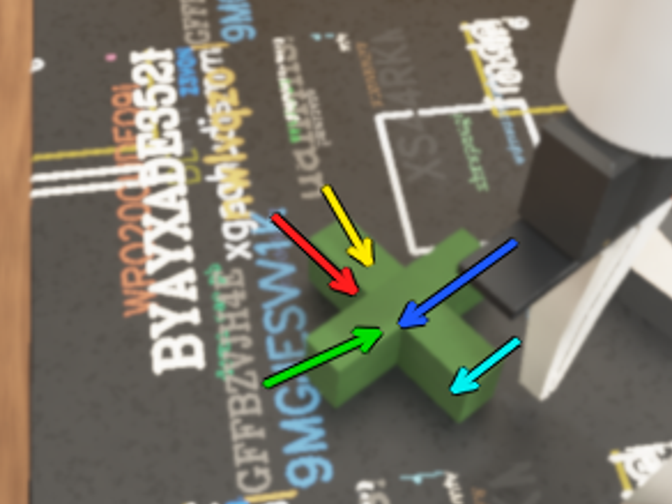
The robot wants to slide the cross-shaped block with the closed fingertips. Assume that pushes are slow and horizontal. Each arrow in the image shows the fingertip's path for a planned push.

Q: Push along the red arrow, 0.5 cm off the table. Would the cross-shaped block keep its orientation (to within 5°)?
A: Yes.
